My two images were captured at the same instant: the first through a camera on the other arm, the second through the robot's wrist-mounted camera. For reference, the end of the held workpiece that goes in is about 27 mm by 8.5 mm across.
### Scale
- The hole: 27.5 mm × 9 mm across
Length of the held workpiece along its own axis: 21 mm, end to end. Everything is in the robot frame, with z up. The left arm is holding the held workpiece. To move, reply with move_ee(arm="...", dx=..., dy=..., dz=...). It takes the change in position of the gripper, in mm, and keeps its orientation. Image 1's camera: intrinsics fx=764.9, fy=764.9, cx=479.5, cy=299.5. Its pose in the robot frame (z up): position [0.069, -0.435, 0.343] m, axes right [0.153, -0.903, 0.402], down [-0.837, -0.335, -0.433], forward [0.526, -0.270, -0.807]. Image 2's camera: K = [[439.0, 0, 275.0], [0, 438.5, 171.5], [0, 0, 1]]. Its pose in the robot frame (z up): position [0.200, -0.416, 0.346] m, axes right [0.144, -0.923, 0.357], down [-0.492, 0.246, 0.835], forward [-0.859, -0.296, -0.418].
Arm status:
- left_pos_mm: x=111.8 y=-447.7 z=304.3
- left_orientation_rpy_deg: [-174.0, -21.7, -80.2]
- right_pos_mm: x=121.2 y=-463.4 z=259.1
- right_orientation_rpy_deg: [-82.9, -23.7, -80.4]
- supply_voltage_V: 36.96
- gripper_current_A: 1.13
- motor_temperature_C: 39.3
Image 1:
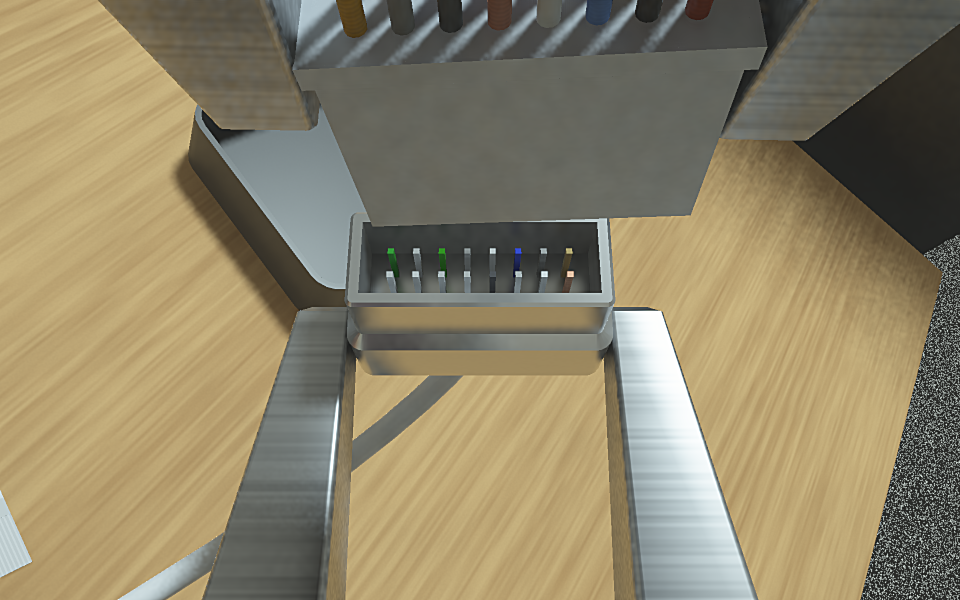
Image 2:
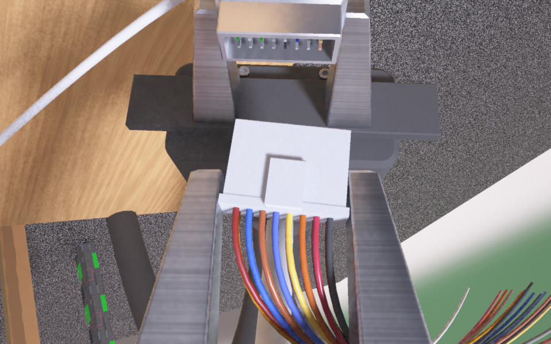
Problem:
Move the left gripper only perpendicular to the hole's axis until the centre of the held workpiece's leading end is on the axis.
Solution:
move_ee(arm="left", dx=2.2, dy=4.4, dz=-1.4)
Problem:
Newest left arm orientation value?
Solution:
[-174.0, -21.7, -80.2]
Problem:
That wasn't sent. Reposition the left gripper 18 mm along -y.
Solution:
move_ee(arm="left", dx=0.0, dy=-18.0, dz=0.0)
